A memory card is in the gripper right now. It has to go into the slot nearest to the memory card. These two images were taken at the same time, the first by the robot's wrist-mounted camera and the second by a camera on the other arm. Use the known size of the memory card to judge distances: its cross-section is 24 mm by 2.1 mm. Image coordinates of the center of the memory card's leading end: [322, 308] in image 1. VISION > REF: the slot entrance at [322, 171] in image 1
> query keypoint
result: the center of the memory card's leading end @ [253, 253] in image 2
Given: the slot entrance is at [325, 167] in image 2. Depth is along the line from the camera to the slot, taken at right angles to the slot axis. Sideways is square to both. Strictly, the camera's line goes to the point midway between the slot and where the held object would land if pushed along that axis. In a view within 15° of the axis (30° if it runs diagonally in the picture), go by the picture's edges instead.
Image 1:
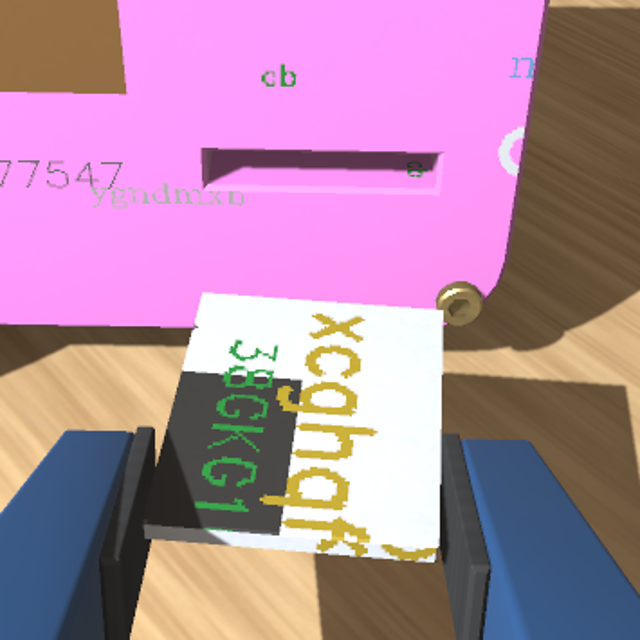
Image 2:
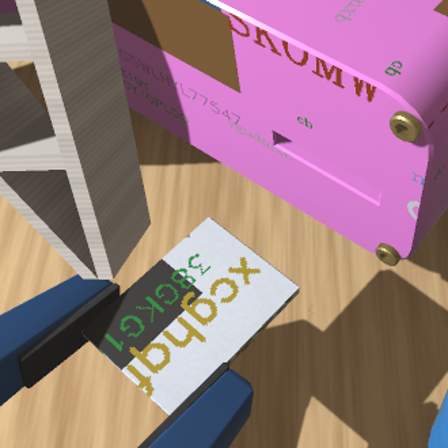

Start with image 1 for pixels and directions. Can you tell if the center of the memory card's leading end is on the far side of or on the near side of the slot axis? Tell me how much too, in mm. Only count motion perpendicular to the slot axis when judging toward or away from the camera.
2 mm to the far side
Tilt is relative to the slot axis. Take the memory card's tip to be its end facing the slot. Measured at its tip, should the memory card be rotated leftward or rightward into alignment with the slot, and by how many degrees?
Leftward, 5°
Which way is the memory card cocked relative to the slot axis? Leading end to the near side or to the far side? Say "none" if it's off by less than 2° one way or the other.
none
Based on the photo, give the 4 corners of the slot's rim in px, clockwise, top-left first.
[205, 152], [439, 156], [435, 191], [207, 186]
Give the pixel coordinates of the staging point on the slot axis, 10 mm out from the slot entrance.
[322, 219]
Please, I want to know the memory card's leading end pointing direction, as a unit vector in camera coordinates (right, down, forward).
[0.09, -0.70, 0.71]
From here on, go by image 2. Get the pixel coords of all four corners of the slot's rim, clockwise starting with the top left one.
[274, 132], [378, 191], [377, 204], [275, 145]
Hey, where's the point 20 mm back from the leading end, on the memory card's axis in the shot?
[177, 326]
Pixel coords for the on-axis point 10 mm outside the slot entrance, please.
[295, 200]
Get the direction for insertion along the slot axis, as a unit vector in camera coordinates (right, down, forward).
[0.58, -0.67, 0.46]
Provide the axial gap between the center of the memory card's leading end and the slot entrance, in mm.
24
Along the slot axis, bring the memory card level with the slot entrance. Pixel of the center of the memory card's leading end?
[325, 172]
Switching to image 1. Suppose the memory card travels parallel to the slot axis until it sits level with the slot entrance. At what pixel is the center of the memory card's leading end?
[322, 185]
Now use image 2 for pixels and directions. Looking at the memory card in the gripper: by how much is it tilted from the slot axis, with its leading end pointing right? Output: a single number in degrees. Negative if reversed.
4
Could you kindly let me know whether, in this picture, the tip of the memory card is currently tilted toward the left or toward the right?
The tip is tilted toward the right.
